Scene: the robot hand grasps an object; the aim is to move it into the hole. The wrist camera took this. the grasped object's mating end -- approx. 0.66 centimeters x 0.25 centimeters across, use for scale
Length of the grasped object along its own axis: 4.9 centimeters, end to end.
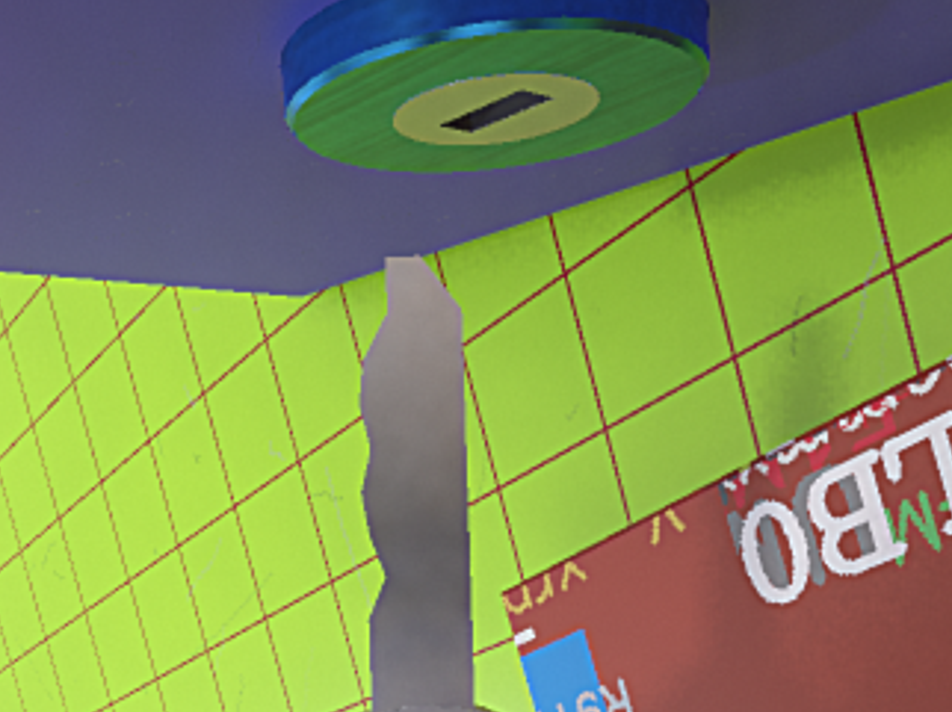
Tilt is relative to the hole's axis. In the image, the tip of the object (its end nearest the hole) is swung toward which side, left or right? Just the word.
right
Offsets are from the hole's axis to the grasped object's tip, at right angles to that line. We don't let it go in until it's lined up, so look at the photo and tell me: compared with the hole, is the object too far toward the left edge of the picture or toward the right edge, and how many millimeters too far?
Toward the left edge, 6 mm
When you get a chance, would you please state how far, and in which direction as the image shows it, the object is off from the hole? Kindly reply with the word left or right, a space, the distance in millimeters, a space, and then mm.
left 6 mm
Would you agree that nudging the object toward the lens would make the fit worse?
Yes
